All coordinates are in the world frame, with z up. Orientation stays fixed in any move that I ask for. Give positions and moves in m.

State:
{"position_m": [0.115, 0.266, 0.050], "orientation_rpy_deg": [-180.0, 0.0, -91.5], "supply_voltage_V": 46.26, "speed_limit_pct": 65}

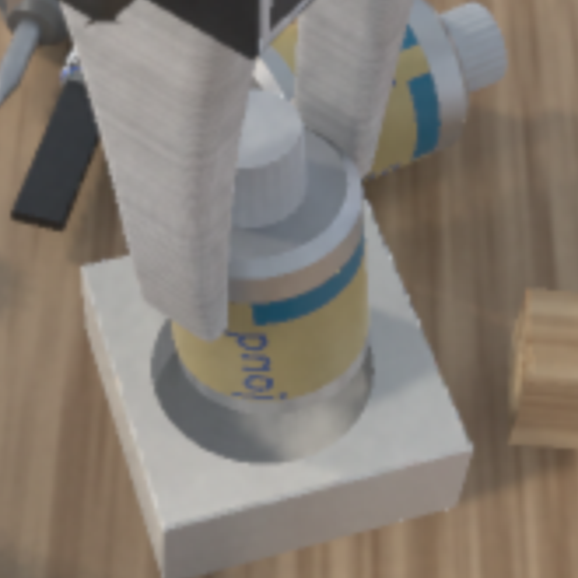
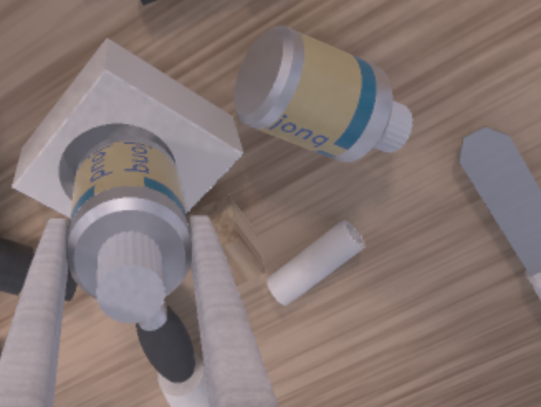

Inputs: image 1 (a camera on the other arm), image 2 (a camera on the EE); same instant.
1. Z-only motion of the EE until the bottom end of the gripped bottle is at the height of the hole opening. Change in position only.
[0.000, 0.000, -0.003]
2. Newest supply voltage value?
46.26 V
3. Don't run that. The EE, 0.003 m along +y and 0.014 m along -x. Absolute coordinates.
[0.101, 0.269, 0.050]
